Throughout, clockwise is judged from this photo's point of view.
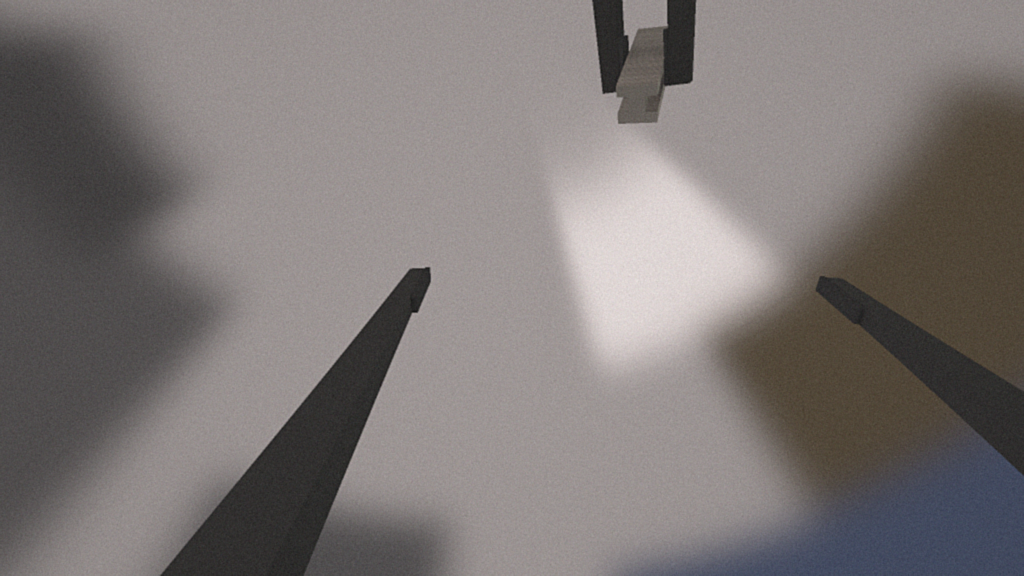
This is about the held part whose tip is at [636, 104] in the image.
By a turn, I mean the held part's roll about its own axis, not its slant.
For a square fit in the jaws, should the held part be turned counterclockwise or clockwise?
Counterclockwise
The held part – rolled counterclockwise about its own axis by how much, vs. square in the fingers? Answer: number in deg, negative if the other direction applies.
-4.7
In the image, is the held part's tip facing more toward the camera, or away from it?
Toward
